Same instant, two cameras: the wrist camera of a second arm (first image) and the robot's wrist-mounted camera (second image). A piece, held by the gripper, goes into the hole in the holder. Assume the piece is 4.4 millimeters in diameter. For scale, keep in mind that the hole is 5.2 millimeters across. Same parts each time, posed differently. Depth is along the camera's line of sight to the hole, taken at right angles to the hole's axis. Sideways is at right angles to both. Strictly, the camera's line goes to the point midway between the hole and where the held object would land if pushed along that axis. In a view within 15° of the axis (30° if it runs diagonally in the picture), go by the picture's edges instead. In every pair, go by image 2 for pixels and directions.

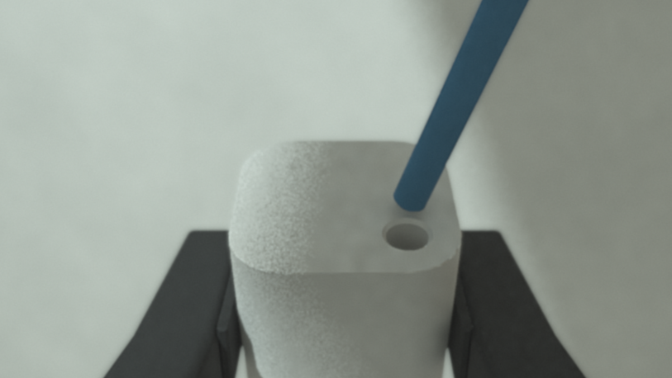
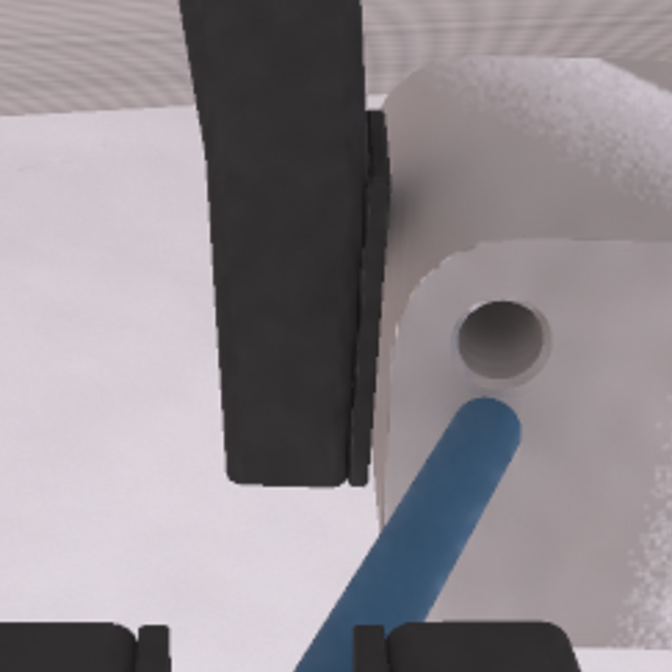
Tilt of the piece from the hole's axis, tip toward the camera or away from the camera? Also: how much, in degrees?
Away, 9°

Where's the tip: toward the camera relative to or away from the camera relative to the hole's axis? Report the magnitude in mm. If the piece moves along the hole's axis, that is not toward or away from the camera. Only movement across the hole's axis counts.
Away, 5.1 mm

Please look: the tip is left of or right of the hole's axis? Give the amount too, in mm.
Left, 1.8 mm

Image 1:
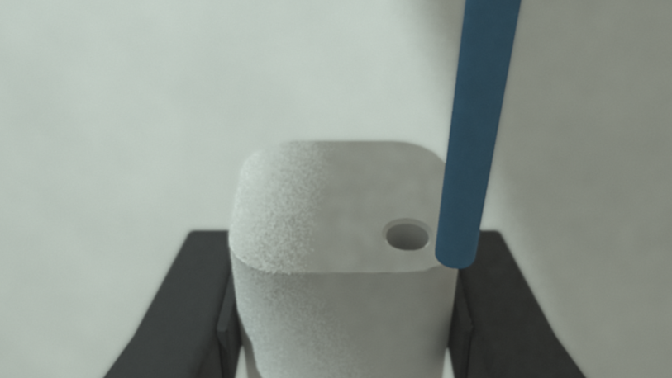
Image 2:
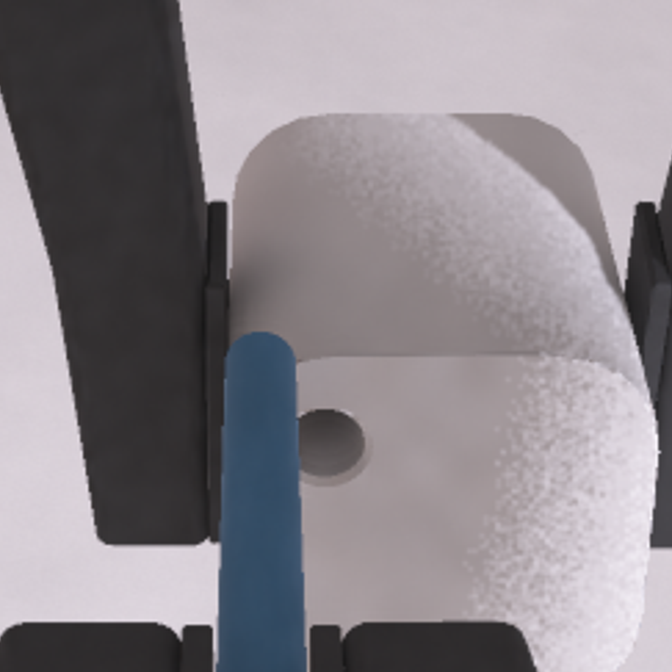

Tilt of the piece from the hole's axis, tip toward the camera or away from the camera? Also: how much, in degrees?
Away, 6°

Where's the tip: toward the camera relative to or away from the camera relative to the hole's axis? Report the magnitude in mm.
Toward, 8.9 mm

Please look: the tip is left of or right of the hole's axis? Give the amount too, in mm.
Left, 4.0 mm

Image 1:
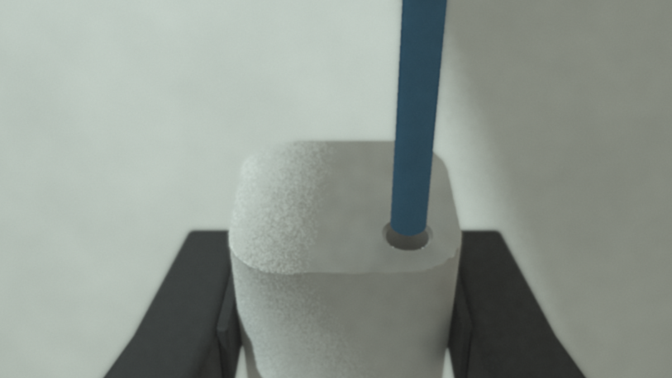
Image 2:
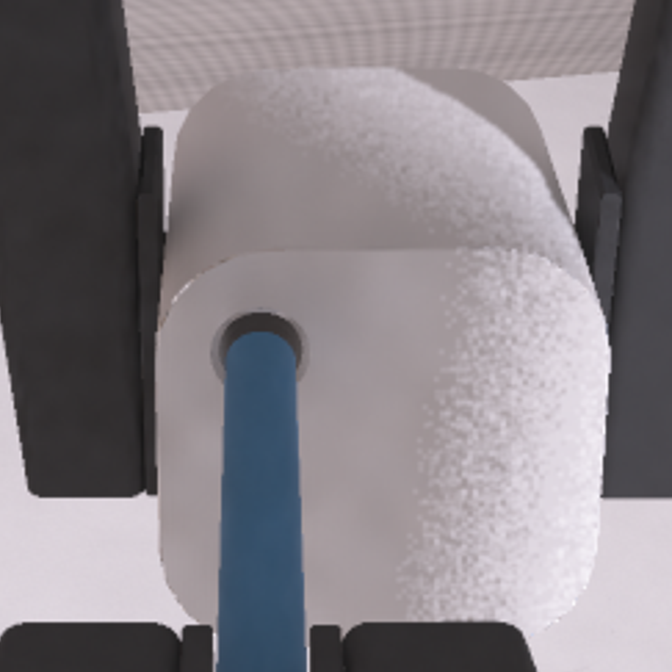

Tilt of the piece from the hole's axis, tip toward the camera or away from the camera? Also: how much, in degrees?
0°

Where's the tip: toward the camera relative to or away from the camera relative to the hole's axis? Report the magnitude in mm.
0.0 mm

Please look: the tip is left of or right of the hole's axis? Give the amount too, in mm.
0.0 mm

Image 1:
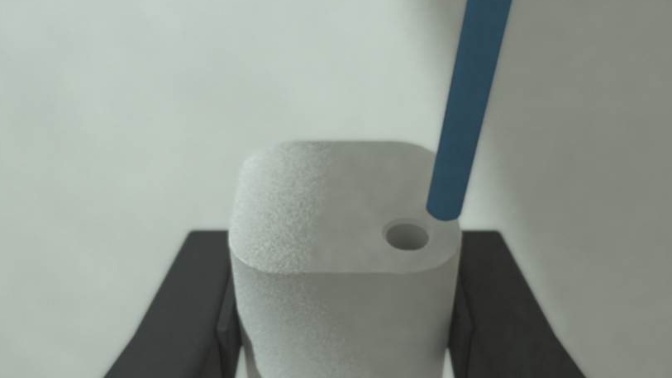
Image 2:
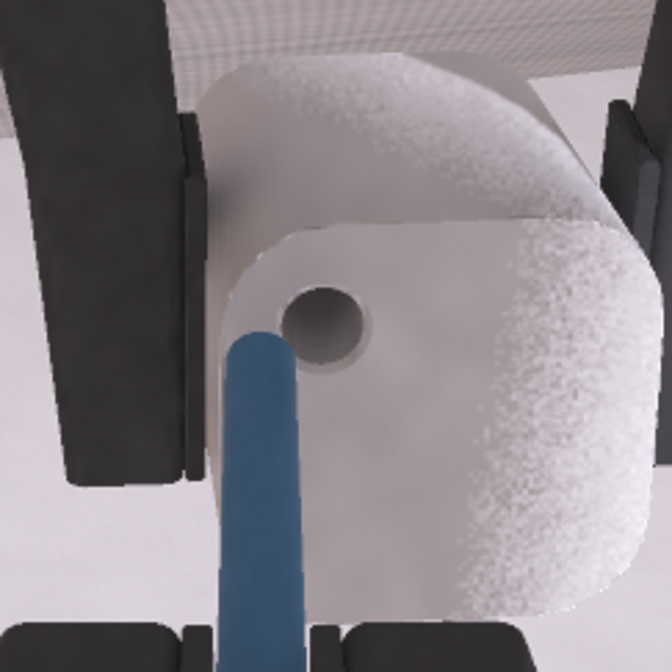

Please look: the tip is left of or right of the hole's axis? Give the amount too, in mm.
Left, 4.3 mm

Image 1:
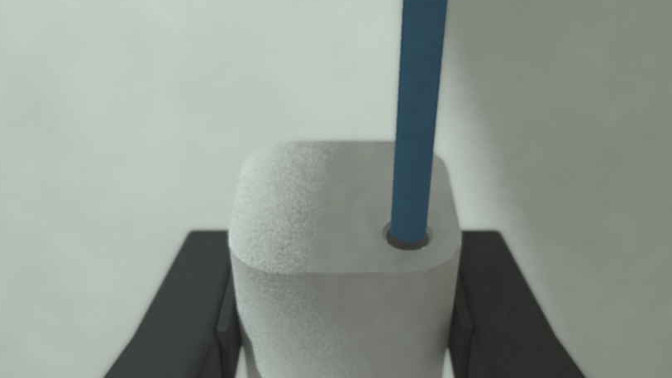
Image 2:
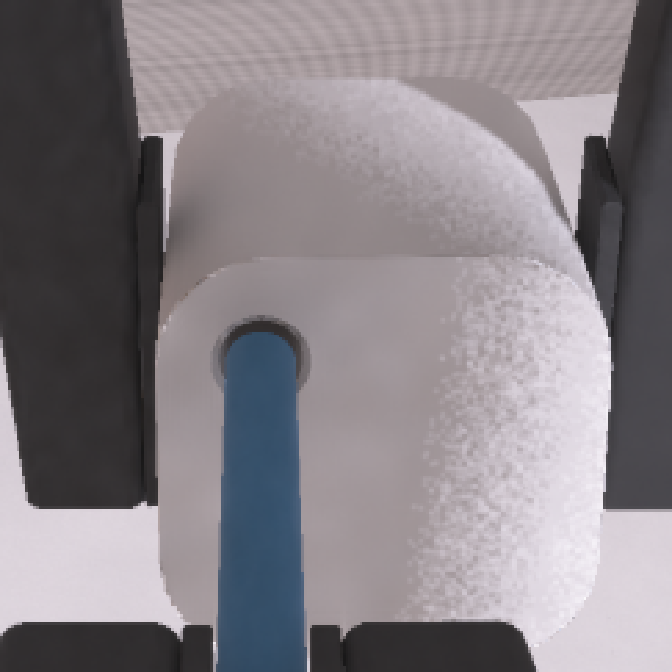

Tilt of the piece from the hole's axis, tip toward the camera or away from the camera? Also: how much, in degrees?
Toward, 1°

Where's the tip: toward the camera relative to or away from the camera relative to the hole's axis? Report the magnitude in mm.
Toward, 0.2 mm

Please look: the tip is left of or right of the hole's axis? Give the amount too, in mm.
0.0 mm

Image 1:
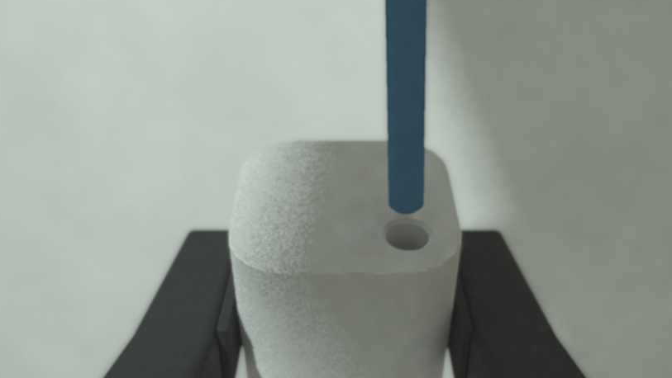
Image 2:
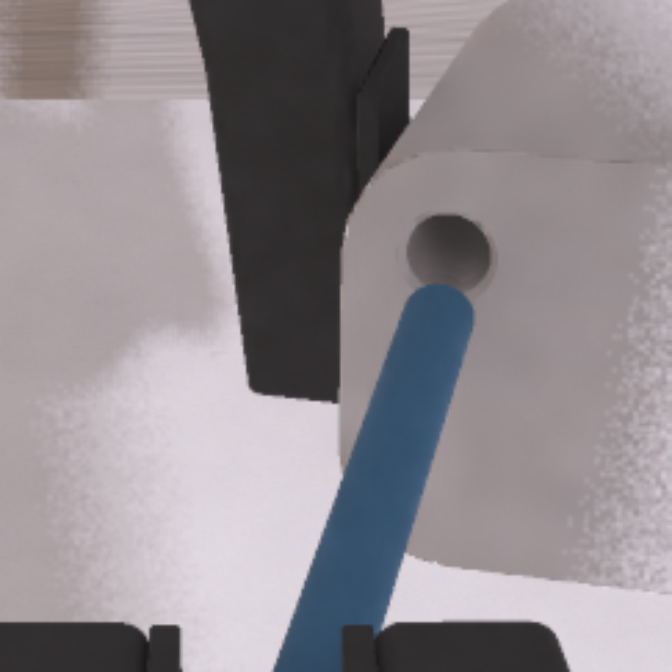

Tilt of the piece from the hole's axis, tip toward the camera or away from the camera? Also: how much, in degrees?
Toward, 4°

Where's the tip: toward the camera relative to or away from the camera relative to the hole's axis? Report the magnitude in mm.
Away, 2.5 mm
